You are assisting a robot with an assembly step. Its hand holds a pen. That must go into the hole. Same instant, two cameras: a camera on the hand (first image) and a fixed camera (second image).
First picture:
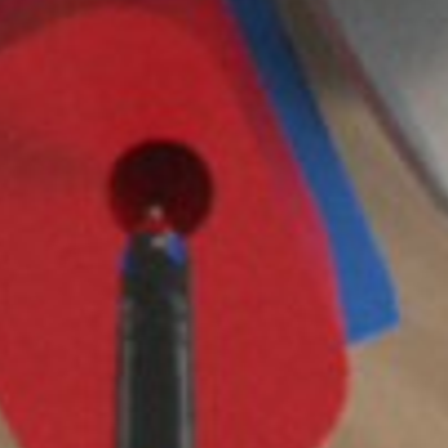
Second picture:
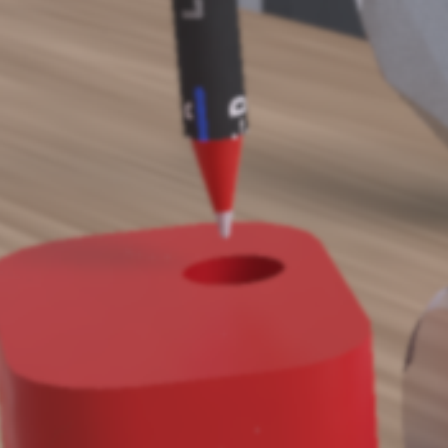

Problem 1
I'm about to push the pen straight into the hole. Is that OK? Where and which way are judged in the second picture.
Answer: Yes. It's lined up and straight, so slide it straight in.
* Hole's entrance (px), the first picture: (159, 192)
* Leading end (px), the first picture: (154, 211)
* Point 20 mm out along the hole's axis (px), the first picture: (160, 271)
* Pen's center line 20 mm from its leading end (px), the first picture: (154, 298)
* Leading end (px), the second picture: (225, 236)
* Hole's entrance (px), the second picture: (233, 270)
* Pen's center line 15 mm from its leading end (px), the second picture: (213, 104)
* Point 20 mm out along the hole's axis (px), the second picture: (220, 93)
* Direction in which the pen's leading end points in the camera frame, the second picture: [0.09, 0.94, 0.34]
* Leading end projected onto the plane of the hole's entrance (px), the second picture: (227, 271)
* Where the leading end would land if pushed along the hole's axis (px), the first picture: (154, 197)
